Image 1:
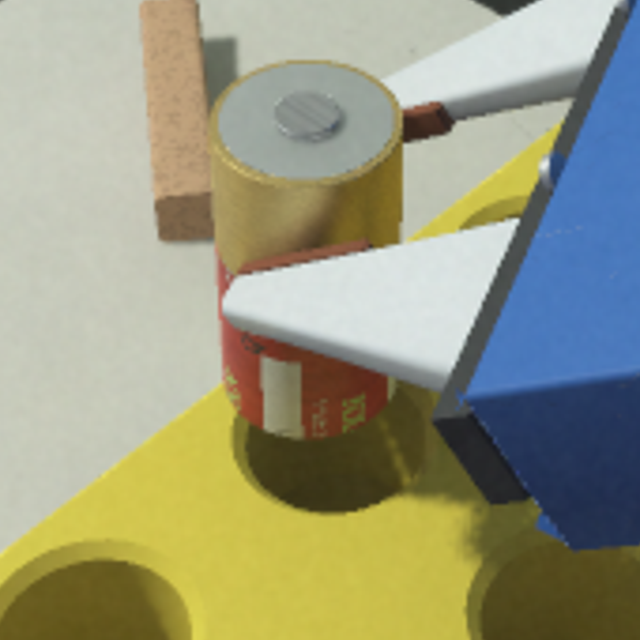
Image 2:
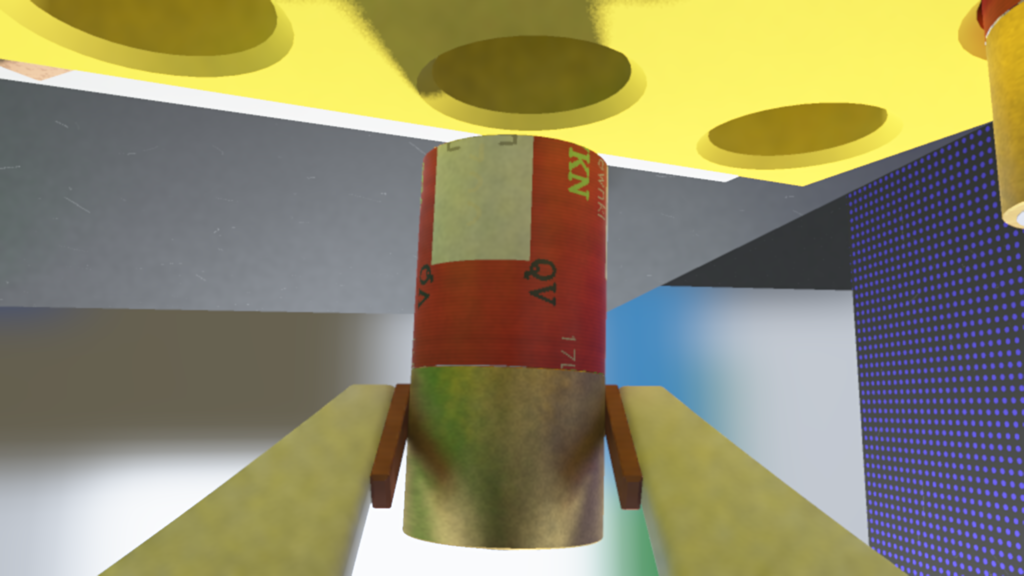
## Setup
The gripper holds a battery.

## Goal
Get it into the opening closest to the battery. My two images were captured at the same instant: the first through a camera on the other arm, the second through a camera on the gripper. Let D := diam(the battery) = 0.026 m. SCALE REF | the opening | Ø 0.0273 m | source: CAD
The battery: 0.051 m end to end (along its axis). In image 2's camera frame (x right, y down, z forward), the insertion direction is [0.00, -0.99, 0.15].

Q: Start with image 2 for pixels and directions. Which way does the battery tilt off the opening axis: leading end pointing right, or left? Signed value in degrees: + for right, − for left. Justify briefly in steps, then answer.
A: Leading end at (515, 166)
50 mm back along its center line: (502, 534)
If it were straight, that would be at (513, 534)
The difference has a component of 11.1 px left
At about 7.67 px/mm, that's 11.1 / 7.67 = 1.4 mm
Its rear end leans asin(1.4 / 50) = 2° that way, so its leading end points right
So: 2

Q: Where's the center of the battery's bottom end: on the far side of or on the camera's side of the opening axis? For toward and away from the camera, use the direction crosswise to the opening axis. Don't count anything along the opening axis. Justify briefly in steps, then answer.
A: Image 2: leading end at (515, 166), opening at (531, 90)
Image 1: leading end at (311, 372), opening at (336, 431)
Let g be the gap along the axis, d the offset away from image 2's camera, and s the offset to the right in image 2
s ≈ -2.2 mm
In image 2 it looks 10.4 mm out along the axis: 0.92 g + 0.4 d = 10.4
In image 1 it looks -3.2 mm across the axis (right is positive): -0.92 d - 0.38 s = -3.2
Solving: g = 9.4 mm, d = 4.4 mm
So: Far side

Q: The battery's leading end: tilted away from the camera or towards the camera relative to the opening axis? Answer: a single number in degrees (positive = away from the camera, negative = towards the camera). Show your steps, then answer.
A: Leading end at (515, 166)
50 mm back along its center line: (502, 534)
If it were straight, that would be at (513, 534)
The difference has a component of 1.1 px towards the camera
At about 1.29 px/mm, that's 1.1 / 1.29 = 0.9 mm
Its rear end leans asin(0.9 / 50) = 1° that way, so its leading end points away from the camera
So: 1
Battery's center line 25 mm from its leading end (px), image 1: (308, 252)
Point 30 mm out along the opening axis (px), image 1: (329, 294)
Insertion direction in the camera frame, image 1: [-0.03, 0.76, 0.65]
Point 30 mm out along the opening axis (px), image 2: (531, 307)
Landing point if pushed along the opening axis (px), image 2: (515, 102)
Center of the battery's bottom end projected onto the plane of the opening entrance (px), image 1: (313, 413)
